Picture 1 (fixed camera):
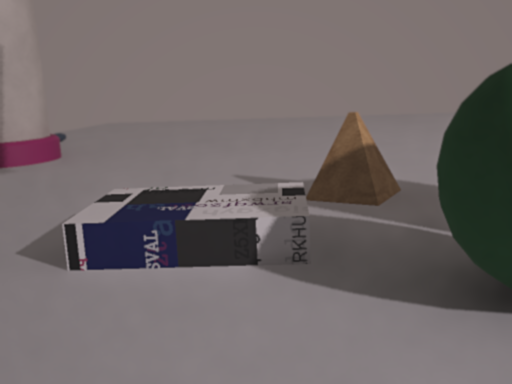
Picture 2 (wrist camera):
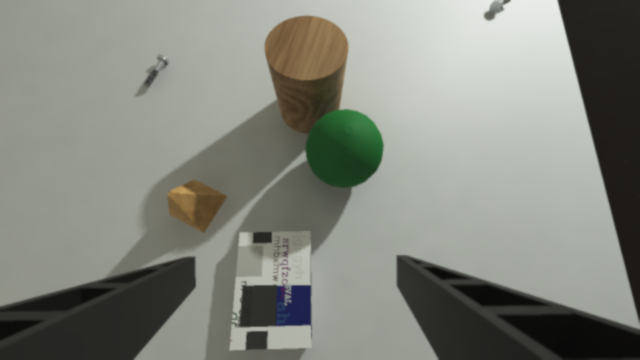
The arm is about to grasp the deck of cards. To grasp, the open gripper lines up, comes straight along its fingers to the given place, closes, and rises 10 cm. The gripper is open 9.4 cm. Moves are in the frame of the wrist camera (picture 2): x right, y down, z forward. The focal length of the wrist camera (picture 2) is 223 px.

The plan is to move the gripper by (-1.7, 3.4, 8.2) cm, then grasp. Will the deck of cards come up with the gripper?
Yes.

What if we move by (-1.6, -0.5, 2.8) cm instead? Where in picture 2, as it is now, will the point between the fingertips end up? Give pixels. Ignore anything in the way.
(274, 244)

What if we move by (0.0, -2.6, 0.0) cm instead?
(296, 215)
